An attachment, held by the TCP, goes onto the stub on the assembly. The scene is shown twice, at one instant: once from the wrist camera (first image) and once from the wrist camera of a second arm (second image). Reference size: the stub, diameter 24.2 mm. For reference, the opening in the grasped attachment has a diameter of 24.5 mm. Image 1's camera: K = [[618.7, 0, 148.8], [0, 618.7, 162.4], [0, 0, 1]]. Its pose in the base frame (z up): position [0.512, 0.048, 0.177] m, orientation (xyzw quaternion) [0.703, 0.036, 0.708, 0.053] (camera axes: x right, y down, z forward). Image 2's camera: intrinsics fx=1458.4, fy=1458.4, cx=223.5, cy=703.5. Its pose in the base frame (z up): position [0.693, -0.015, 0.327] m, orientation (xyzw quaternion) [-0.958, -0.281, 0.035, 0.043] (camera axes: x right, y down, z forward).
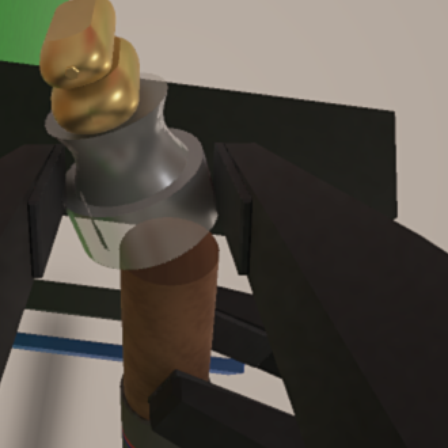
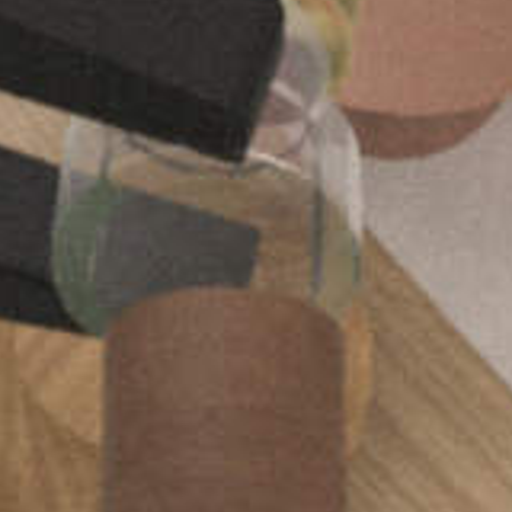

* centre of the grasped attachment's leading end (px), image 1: [149, 220]
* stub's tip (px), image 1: [169, 249]
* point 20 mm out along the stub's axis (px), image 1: [171, 182]
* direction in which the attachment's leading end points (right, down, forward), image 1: [0.29, 0.81, 0.51]
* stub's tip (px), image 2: [223, 345]
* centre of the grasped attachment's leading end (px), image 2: [206, 273]
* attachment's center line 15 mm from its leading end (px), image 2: [211, 174]
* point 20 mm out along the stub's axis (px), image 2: [223, 166]
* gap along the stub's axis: 1.0 cm
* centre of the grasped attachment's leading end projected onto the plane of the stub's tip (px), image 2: [206, 366]
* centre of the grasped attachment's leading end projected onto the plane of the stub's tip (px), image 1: [149, 254]
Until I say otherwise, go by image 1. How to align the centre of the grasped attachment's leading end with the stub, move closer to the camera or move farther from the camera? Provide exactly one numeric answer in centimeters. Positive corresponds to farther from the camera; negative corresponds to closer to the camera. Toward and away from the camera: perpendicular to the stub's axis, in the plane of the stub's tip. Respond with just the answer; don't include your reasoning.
0.2
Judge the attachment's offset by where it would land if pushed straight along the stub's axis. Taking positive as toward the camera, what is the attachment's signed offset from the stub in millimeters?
+2 mm
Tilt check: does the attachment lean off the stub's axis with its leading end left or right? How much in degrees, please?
right, 17°
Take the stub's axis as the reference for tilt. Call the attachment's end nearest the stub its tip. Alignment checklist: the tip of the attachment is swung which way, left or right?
right
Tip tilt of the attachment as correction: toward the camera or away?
As correction, the tip should be tilted 2° away from the camera.
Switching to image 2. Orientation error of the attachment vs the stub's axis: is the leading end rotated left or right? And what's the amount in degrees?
left, 2°
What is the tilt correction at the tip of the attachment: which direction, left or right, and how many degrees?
Right, 2°
